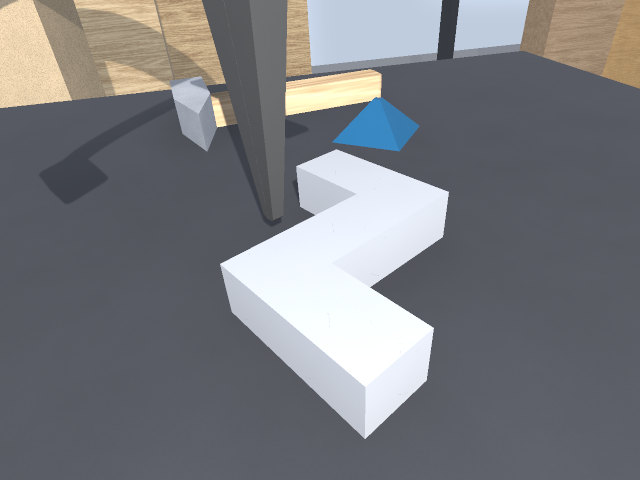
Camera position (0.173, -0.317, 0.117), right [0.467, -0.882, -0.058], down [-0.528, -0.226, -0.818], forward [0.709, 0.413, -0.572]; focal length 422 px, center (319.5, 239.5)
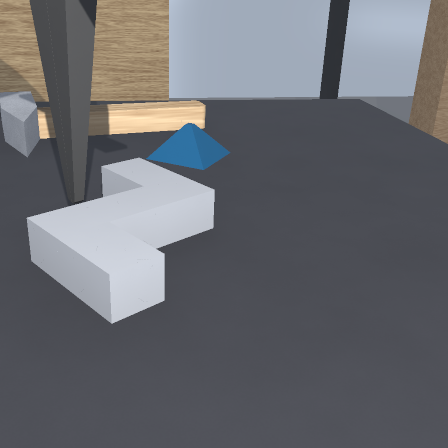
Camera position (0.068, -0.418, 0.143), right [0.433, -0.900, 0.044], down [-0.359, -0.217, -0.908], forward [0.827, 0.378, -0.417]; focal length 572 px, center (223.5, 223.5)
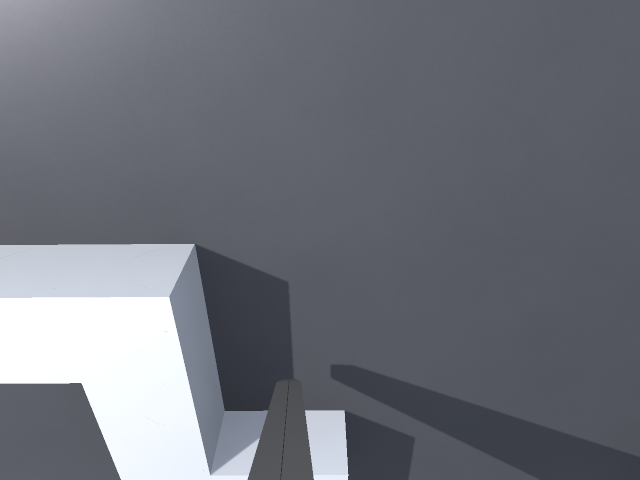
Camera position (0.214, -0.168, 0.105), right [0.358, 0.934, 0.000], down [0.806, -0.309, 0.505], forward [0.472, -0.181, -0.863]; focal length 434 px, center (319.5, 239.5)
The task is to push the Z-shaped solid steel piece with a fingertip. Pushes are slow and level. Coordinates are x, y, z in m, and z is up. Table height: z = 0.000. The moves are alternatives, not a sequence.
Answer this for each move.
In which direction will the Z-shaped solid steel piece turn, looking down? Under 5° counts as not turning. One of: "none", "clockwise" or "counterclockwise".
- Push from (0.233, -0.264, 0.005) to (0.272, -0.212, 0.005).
clockwise
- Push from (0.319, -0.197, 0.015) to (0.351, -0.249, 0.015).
clockwise
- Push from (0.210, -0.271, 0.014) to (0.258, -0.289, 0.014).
counterclockwise
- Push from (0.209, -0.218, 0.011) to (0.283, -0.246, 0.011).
none
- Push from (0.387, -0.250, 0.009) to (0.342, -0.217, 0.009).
counterclockwise
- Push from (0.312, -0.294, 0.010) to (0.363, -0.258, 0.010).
counterclockwise
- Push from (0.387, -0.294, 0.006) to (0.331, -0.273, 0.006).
none
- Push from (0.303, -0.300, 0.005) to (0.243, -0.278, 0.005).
clockwise
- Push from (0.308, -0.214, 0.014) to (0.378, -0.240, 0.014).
clockwise
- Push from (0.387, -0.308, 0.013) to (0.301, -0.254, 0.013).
none
